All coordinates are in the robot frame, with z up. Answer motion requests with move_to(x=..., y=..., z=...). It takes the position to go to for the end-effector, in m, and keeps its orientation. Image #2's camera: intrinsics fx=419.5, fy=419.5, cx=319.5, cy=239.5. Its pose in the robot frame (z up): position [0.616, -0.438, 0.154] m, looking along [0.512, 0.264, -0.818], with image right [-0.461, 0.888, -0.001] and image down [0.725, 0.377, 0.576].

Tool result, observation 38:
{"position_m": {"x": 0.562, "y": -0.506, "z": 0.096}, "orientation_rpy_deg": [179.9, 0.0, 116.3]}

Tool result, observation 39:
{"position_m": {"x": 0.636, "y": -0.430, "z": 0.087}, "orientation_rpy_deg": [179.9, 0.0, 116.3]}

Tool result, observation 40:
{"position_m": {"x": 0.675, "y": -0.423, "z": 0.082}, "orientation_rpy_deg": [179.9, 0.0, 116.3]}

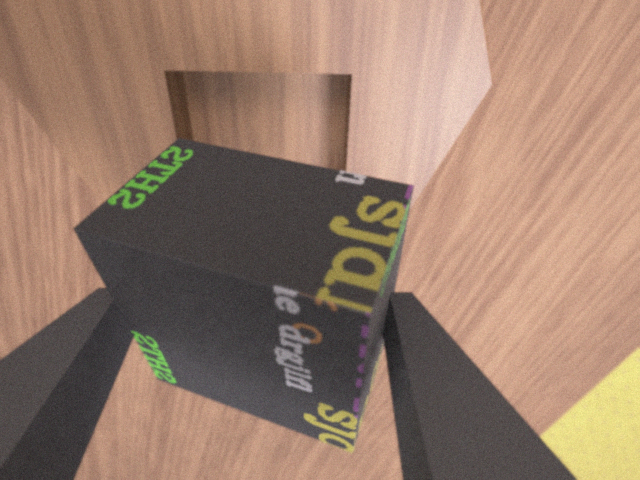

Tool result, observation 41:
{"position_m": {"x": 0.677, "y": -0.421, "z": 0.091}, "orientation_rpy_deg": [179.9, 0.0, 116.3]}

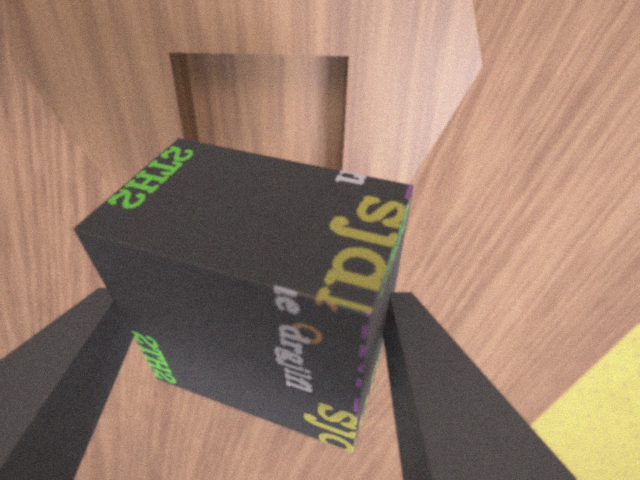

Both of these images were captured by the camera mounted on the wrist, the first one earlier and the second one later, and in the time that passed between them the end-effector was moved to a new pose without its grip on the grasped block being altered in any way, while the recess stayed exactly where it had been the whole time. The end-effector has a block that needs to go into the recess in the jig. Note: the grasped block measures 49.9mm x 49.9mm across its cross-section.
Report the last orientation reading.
[179.9, 0.0, 116.3]
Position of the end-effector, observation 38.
{"x": 0.562, "y": -0.506, "z": 0.096}
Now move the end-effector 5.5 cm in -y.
move_to(x=0.677, y=-0.476, z=0.091)
